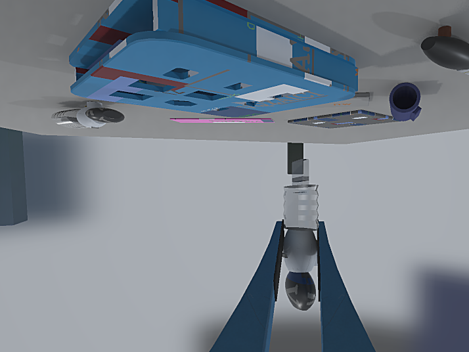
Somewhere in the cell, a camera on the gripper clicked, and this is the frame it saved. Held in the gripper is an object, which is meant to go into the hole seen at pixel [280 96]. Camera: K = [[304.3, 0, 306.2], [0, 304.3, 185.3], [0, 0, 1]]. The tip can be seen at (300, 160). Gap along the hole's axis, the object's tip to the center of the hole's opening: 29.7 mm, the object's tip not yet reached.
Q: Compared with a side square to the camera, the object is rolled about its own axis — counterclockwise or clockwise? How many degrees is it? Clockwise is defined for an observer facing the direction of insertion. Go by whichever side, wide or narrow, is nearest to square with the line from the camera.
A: 25° clockwise
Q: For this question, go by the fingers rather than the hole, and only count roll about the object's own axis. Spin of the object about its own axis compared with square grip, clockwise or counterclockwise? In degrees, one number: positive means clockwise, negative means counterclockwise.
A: 27
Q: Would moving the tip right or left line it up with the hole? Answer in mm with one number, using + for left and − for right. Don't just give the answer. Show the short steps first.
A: Tip at (300, 160), hole at (280, 96)
Gap along the axis ≈ 29.7 mm
Pushed straight in, it lands at (300, 100)
Its miss has a component of 19.6 px right
Scale that way ≈ 2.1 px/mm
Offset = 19.6 / 2.1 = 9.3 mm
=> 9.3
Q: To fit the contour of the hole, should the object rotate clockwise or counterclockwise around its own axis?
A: clockwise
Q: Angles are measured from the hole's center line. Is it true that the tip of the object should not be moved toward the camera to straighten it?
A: No
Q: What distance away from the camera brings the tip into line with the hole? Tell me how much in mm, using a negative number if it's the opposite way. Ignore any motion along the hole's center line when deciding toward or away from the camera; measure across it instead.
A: -8.1
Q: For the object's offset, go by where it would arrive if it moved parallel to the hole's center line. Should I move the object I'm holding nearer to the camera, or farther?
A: I should move it nearer.
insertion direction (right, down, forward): [0.01, -1.00, -0.07]
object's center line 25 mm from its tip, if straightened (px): (300, 210)
